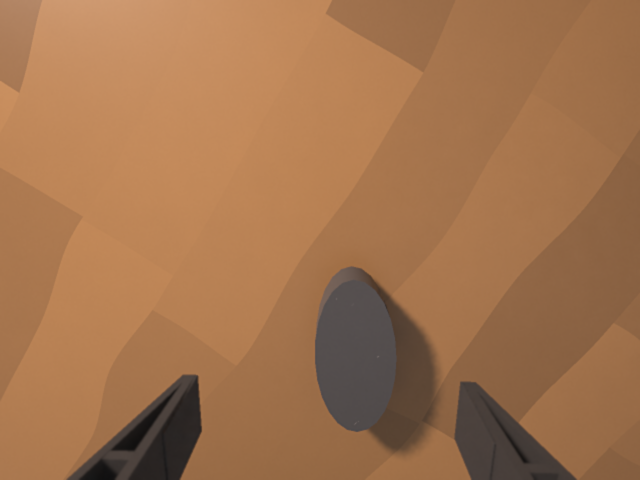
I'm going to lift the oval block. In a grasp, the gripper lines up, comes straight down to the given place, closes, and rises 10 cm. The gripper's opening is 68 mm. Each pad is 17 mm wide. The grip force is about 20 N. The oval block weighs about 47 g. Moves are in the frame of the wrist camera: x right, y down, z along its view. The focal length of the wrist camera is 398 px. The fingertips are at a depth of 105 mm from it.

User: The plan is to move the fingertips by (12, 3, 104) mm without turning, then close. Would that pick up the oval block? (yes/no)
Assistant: yes
